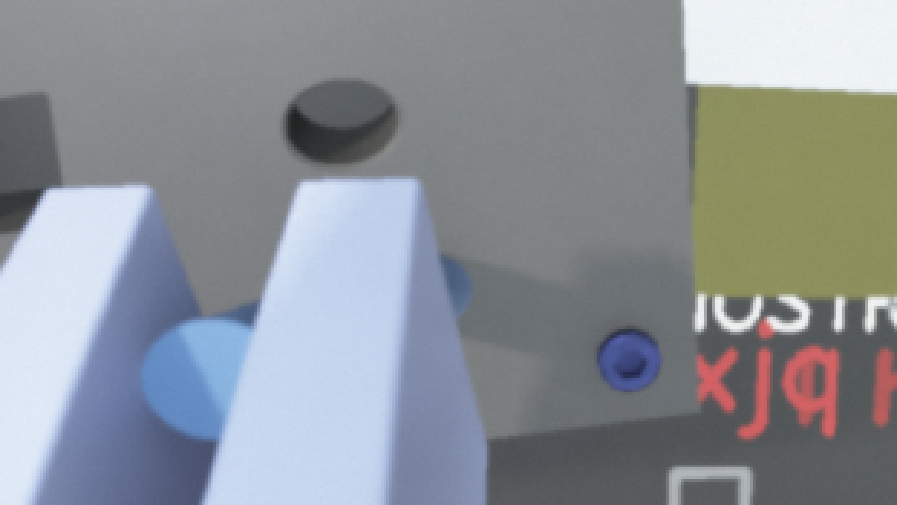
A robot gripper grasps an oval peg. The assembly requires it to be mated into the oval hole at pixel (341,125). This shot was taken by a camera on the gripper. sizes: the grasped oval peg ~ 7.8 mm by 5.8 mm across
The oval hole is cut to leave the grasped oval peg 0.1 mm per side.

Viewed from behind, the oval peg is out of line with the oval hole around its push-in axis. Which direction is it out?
Clockwise
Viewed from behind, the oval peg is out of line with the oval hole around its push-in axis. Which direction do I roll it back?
Counterclockwise
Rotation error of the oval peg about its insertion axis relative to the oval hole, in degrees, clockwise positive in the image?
+3
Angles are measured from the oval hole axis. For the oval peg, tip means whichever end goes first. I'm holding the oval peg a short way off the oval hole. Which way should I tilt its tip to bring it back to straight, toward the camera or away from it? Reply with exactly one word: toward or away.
toward
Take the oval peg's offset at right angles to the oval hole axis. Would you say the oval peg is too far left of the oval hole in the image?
No
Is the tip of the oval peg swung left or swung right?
It's swung right.
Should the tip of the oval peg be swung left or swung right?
It should be swung left.
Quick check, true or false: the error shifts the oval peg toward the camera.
False
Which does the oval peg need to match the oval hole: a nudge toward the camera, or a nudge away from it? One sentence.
It needs a nudge toward the camera.
